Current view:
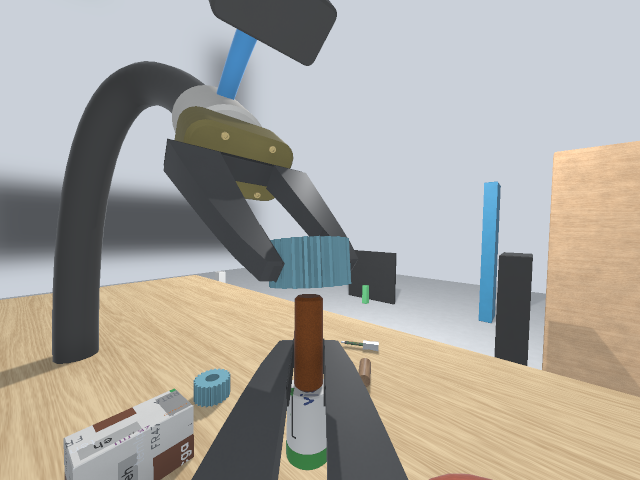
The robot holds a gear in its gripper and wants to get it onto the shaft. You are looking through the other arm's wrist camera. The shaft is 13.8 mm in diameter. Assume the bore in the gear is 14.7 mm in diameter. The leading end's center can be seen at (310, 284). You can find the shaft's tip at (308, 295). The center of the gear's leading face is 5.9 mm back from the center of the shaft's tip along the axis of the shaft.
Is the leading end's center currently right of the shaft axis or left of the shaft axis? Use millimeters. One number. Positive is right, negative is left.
0.8
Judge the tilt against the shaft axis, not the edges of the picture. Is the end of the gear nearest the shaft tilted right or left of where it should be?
right
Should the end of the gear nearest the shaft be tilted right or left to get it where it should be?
left
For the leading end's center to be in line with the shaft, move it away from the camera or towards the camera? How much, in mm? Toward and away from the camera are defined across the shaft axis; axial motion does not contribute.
Unclear from this view: somewhere between 0.0 mm and 12.0 mm away. I'd look again from closer, or from another side.
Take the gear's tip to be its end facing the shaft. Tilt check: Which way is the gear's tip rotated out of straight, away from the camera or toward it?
The tip is rotated 3° toward the camera.
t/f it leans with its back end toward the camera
false
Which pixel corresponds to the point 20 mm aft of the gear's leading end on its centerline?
(308, 241)
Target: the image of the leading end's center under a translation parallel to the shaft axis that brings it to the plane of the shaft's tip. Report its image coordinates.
(310, 297)
